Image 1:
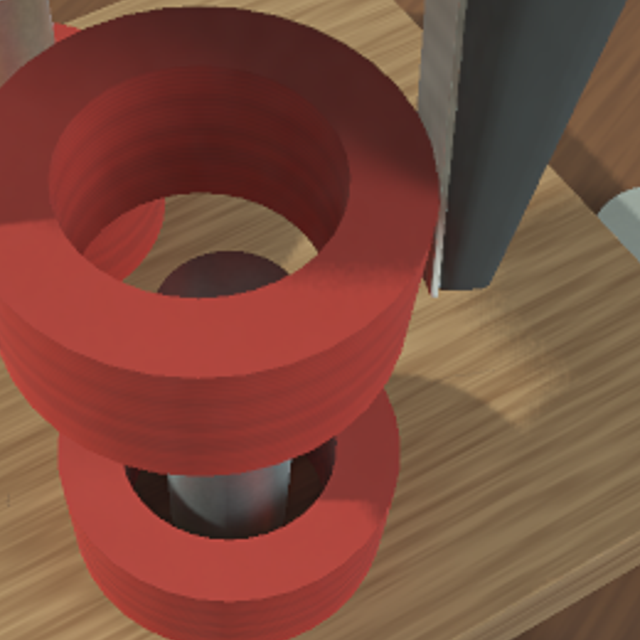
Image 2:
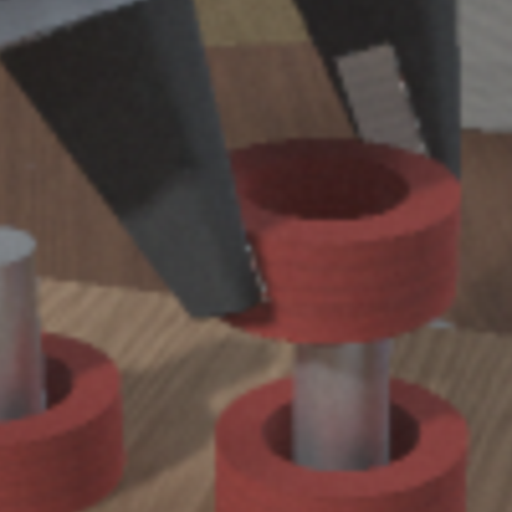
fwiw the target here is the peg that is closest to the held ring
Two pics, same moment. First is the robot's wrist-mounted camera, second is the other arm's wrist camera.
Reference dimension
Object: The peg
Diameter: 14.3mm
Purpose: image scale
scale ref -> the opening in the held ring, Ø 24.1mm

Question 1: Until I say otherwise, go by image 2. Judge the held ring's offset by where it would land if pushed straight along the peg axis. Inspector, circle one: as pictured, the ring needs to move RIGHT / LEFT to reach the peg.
Right

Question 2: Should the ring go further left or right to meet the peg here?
right

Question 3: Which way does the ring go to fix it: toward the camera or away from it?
Away from the camera, 1 mm.
